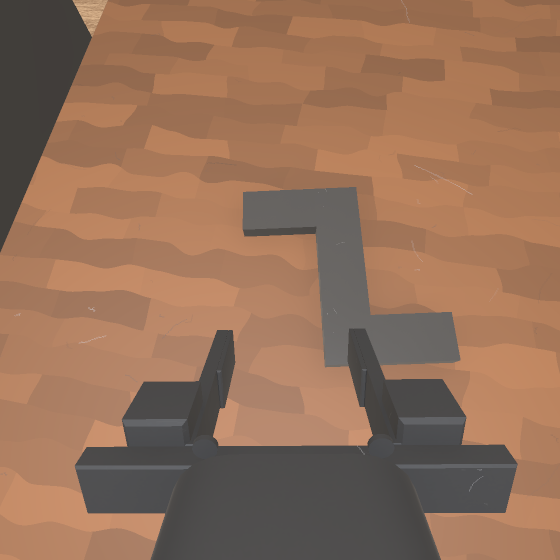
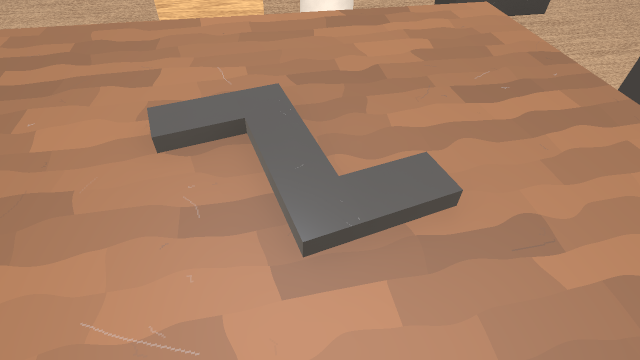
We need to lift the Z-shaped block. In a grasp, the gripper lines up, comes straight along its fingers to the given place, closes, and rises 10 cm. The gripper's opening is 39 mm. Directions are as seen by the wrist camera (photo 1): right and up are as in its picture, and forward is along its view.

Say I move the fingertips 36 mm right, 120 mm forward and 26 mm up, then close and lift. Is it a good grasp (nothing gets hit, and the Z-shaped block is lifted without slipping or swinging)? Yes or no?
Yes
